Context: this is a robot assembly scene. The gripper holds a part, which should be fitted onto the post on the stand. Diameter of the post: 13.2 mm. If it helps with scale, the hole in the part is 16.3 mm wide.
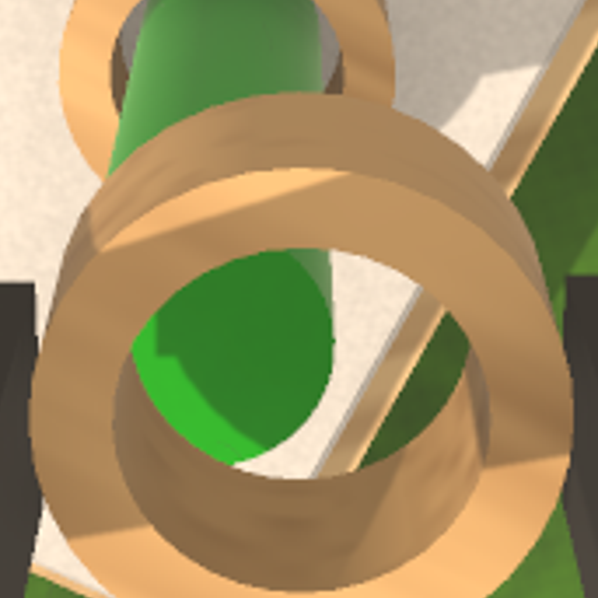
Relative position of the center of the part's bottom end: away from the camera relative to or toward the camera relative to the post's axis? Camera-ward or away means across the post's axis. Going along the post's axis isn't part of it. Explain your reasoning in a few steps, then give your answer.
Leading end at [300, 324], post at [203, 347]
Gap along the axis ≈ 5.2 mm
Pushed straight on, it lands at [300, 280]
Its miss has a component of 70.2 px toward the camera
Scale that way ≈ 18.62 px/mm
Offset = 70.2 / 18.62 = 3.8 mm
=> toward
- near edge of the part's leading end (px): [311, 90]
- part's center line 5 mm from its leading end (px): [301, 371]
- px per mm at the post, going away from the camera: 18.5
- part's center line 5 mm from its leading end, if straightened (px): [301, 370]
